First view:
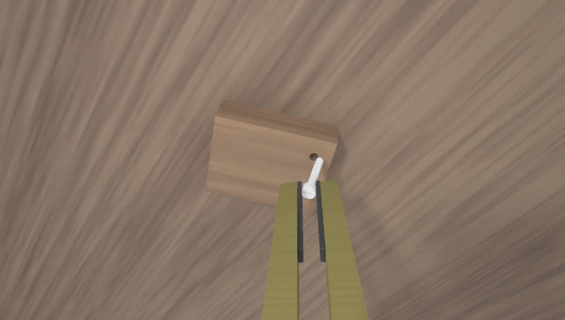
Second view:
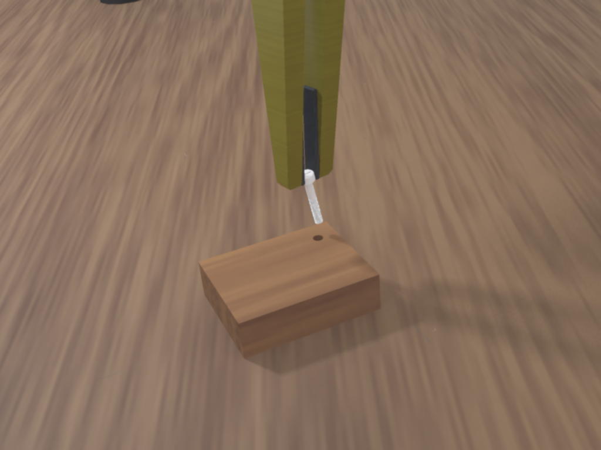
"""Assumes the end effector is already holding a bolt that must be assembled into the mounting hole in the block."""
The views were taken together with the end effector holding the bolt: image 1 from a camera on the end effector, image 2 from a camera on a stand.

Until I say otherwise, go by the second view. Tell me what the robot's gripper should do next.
Tilt the bolt's tail end 9° to the right and 6° away from the viewer, pivoting on its tip. Move the bolt 1 mm to the left and 3 mm toward the viewer. Then slide it straight in.
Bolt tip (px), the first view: (319, 160)
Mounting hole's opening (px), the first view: (313, 157)
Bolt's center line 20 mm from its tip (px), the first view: (309, 190)
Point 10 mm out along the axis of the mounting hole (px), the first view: (313, 170)
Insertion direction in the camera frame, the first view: [0.09, -0.57, 0.82]
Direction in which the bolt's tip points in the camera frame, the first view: [0.27, -0.55, 0.79]
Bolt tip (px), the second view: (319, 221)
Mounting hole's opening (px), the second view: (318, 237)
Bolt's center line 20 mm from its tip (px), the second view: (306, 178)
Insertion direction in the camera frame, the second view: [0.09, 0.85, 0.52]
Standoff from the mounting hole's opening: 5 mm
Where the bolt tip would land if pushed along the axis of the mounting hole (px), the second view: (320, 233)
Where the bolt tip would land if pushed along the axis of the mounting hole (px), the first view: (319, 153)
